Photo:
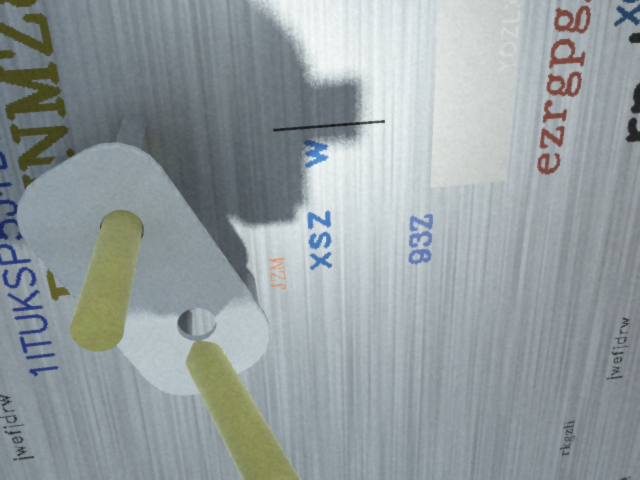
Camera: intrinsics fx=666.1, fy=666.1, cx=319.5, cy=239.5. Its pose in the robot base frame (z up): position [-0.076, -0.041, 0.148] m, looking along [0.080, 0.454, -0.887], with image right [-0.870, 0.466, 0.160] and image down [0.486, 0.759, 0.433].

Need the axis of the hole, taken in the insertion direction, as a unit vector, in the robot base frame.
[0.00, 0.00, -1.00]
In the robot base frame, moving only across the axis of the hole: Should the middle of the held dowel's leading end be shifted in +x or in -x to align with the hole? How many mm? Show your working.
Move right ≈ -0.3 mm, along [-0.84, 0.54, 0.00]
Move away from the camera ≈ 0.5 mm, along [0.54, 0.84, 0.00]
x: -0.3 × -0.84 + 0.5 × 0.54 = 0.5 mm
Answer: +x, 0.5 mm
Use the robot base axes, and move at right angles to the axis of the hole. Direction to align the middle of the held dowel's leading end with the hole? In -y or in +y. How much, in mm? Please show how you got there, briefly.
Move right ≈ -0.3 mm, along [-0.84, 0.54, 0.00]
Move away from the camera ≈ 0.5 mm, along [0.54, 0.84, 0.00]
y: -0.3 × 0.54 + 0.5 × 0.84 = 0.3 mm
Answer: +y, 0.3 mm
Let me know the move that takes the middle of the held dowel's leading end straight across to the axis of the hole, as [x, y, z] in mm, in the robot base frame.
[0.6, 0.3, 0.0]
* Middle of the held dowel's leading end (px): (198, 346)
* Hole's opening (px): (196, 324)
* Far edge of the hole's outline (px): (196, 340)
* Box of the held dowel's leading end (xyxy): [191, 340, 205, 352]
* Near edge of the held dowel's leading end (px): (198, 340)
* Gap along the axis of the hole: 8.8 mm
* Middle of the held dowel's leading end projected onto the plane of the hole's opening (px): (198, 322)
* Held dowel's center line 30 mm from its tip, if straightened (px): (197, 455)
